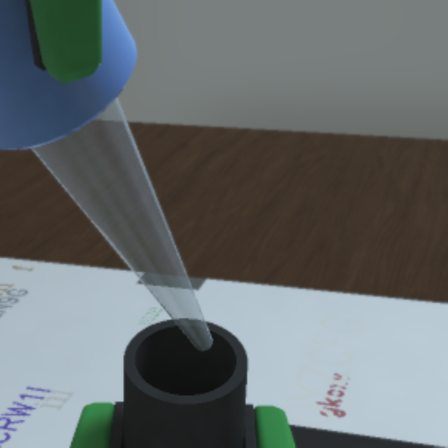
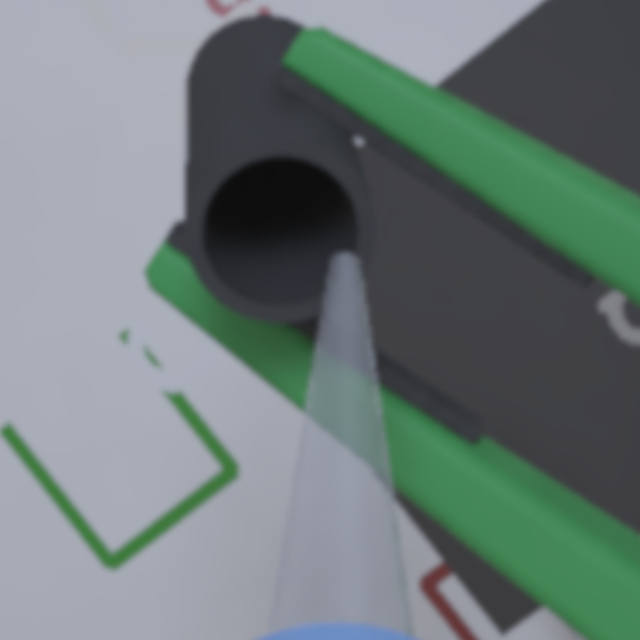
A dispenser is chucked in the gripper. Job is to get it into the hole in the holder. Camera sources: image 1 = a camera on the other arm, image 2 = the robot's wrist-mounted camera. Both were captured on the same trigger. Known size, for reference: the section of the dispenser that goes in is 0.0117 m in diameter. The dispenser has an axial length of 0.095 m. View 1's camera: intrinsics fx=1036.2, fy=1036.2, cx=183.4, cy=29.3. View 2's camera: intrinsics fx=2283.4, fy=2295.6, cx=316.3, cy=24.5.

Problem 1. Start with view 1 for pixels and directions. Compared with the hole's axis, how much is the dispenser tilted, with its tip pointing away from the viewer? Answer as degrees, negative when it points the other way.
11
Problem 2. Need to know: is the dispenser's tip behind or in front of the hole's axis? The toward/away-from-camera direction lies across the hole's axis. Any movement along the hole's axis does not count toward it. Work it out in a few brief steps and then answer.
View 1: tip at (204, 343), hole at (185, 358)
View 2: tip at (345, 263), hole at (280, 231)
Let g be the gap along the axis, d the offset away from view 1's camera, and s the offset to the right in view 1
s ≈ 2.4 mm
In view 1 it looks 2.0 mm out along the axis: 0.76 g + 0.66 d - 0.01 s = 2.0
In view 2 it looks 3.3 mm out along the axis: 0.31 g - 0.62 d - 0.72 s = 3.3
Solving: g = 6.8 mm, d = -4.7 mm
=> in front
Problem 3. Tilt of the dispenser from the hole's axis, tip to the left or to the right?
right
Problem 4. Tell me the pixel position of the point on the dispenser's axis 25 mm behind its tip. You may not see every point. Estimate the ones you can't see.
(126, 210)
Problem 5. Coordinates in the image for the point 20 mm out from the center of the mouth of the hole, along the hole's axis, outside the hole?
(189, 234)
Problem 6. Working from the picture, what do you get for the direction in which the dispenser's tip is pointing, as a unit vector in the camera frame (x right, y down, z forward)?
[0.37, 0.77, 0.52]
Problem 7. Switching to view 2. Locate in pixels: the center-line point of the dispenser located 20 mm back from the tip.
(342, 443)
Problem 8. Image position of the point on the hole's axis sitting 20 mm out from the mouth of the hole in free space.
(290, 311)
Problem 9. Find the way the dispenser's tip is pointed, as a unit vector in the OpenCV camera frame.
[0.02, -0.61, 0.79]
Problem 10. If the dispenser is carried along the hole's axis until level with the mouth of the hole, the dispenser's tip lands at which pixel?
(340, 238)
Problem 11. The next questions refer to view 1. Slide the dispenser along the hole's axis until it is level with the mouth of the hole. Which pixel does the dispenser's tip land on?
(202, 384)
